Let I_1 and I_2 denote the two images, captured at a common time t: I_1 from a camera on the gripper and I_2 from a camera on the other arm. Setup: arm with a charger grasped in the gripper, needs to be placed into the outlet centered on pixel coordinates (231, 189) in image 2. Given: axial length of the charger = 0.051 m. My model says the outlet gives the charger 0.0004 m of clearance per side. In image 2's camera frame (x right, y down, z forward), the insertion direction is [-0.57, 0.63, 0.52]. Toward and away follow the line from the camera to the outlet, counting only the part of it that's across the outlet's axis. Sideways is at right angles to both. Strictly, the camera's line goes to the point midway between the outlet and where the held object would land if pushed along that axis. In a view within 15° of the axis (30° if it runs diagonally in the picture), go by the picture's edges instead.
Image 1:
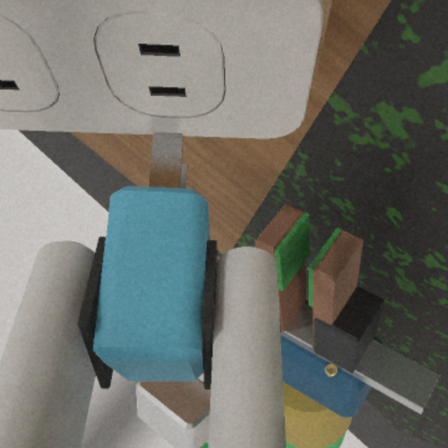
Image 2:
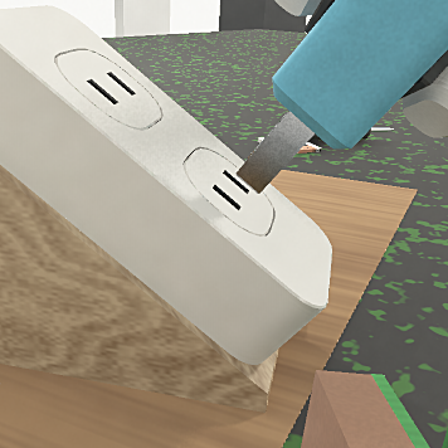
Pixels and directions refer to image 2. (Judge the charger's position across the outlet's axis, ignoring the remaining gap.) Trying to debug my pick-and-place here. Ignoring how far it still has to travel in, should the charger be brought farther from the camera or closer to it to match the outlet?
Farther

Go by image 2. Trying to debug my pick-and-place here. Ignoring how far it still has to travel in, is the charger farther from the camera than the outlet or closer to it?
Closer

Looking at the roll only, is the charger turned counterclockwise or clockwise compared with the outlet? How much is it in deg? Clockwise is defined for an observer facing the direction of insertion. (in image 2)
2 degrees clockwise

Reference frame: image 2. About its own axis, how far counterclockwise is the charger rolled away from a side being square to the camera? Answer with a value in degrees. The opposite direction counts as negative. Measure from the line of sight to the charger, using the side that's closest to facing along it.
+3
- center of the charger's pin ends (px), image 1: (171, 149)
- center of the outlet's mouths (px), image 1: (163, 72)
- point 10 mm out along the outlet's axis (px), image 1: (160, 111)
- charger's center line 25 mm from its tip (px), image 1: (164, 249)
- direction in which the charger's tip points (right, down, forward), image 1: [-0.01, -0.94, 0.34]
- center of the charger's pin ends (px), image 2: (252, 176)
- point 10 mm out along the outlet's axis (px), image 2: (259, 157)
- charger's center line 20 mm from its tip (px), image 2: (320, 99)
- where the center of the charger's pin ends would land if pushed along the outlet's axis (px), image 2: (222, 209)
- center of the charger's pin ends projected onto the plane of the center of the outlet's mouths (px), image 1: (174, 113)
